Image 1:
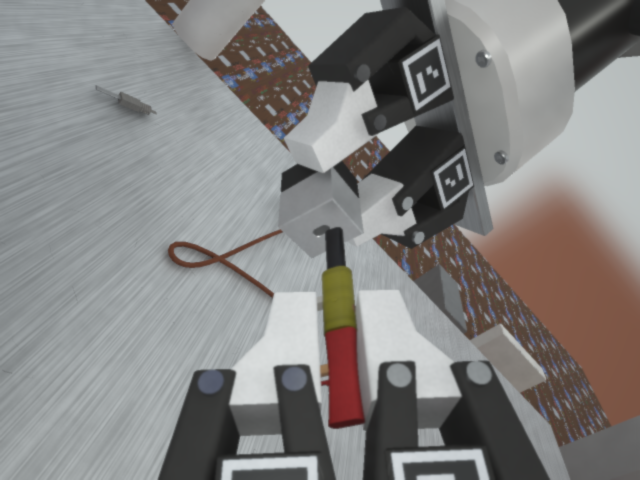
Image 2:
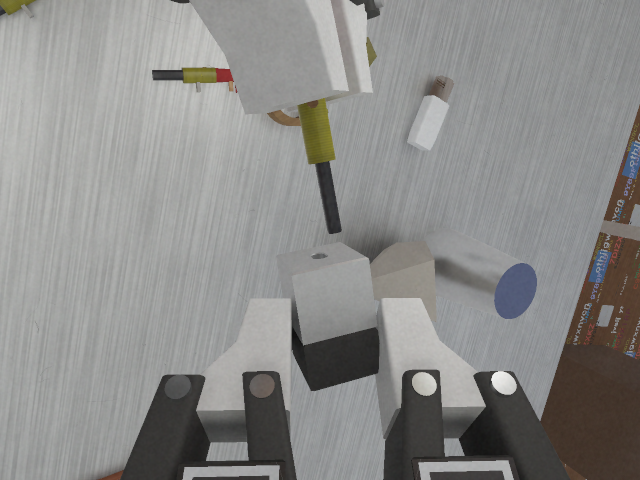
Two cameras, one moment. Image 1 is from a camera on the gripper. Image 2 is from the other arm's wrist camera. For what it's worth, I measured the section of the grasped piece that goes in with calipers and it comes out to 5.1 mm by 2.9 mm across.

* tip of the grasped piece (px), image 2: (334, 231)
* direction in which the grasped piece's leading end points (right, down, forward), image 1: [-0.03, -0.74, 0.67]
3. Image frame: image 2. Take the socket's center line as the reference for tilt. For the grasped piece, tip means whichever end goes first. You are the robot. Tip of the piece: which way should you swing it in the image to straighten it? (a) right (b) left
b
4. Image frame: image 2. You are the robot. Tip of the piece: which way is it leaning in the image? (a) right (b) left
a
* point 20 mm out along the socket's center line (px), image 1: (323, 283)
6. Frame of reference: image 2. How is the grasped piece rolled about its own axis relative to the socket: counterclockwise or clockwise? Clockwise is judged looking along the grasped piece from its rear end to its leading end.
clockwise
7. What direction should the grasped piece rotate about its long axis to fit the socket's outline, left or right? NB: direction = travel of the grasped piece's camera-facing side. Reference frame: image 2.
right
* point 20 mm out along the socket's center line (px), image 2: (305, 168)
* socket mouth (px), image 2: (318, 255)
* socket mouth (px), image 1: (321, 231)
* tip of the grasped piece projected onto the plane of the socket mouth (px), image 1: (333, 216)
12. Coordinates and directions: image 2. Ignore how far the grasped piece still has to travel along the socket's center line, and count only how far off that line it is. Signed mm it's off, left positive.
-4 mm
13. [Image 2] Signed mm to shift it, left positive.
4 mm
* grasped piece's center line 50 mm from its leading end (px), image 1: (345, 411)
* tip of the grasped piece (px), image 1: (333, 231)
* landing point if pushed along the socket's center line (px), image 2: (338, 258)
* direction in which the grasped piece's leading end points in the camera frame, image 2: [0.18, 0.96, 0.20]
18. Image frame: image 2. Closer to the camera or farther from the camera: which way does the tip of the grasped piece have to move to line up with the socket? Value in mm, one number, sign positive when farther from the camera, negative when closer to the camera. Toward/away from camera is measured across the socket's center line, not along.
5
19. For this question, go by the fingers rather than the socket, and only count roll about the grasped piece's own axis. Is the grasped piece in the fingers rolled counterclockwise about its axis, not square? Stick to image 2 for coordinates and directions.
yes
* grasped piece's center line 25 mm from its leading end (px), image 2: (312, 112)
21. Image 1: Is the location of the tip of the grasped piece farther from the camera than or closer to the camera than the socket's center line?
closer
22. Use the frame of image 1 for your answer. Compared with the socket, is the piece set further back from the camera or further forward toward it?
Further forward
